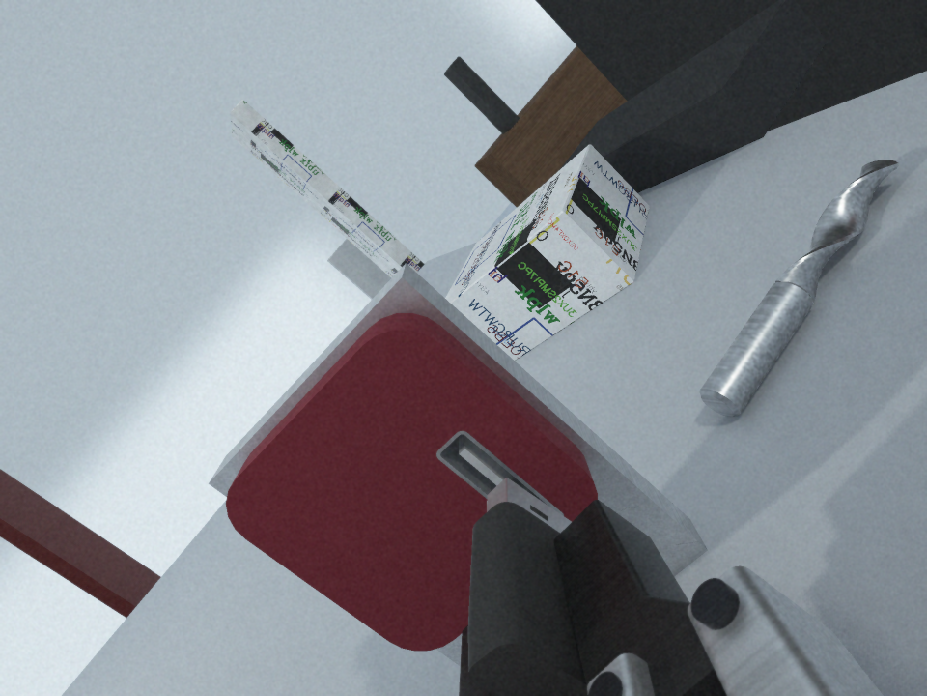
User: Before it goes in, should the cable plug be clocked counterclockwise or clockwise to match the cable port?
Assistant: clockwise
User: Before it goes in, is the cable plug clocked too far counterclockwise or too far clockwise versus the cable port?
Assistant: counterclockwise
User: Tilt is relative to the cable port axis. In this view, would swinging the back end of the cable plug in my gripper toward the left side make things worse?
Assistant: Yes
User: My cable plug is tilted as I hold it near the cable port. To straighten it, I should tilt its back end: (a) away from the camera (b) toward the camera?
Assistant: b
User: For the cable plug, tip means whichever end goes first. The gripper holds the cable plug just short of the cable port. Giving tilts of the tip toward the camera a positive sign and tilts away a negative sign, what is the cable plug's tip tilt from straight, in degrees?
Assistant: +7°
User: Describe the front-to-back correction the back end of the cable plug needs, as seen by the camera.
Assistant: Leaning toward the camera
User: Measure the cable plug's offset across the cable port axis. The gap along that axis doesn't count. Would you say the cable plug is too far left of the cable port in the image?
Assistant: No
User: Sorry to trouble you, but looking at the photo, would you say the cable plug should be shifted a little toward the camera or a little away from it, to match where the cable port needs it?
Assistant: toward
